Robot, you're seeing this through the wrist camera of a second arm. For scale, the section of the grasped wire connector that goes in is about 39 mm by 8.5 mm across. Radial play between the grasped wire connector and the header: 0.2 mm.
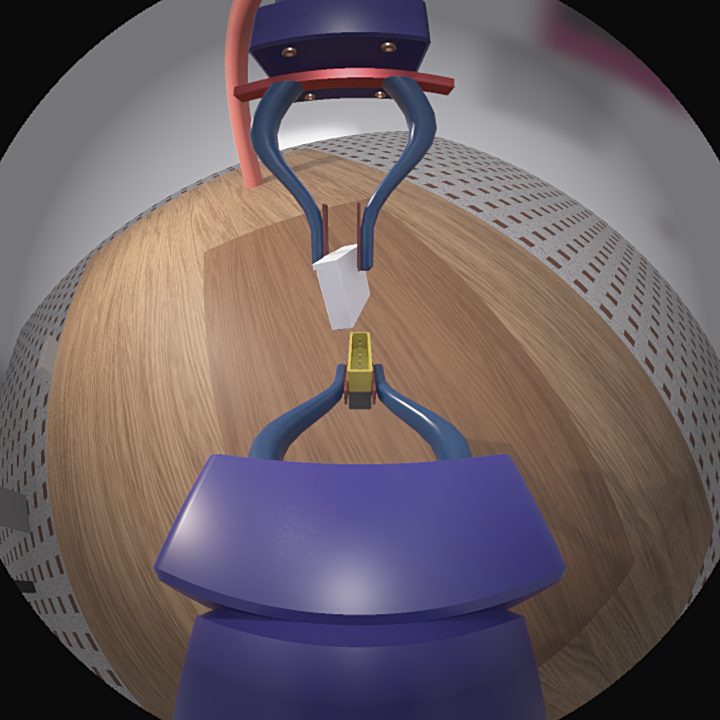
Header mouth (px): (359, 349)
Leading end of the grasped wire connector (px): (353, 309)
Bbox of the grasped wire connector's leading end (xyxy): [331, 294, 370, 330]
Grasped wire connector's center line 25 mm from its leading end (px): (341, 254)
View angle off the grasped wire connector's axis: 70°
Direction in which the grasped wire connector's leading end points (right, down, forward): [0.20, 0.83, 0.51]
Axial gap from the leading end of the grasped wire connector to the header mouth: 25 mm
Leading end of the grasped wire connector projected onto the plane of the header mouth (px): (354, 359)
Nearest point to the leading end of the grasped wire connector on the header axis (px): (359, 302)

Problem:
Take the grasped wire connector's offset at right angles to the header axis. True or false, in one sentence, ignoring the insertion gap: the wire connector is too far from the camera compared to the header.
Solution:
False, it is not too far from the camera.

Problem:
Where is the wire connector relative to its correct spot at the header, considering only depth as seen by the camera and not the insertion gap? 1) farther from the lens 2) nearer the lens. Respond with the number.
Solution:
2

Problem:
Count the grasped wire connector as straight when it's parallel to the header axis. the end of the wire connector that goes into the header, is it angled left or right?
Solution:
right

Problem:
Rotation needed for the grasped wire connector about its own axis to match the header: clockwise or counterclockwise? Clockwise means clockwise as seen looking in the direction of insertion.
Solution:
Counterclockwise

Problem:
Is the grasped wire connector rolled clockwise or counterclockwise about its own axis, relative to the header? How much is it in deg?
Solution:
Clockwise, 12°

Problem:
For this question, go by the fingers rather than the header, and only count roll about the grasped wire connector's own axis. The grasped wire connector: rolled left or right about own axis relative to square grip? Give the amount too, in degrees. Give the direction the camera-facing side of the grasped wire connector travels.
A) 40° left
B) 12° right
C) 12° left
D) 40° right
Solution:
C
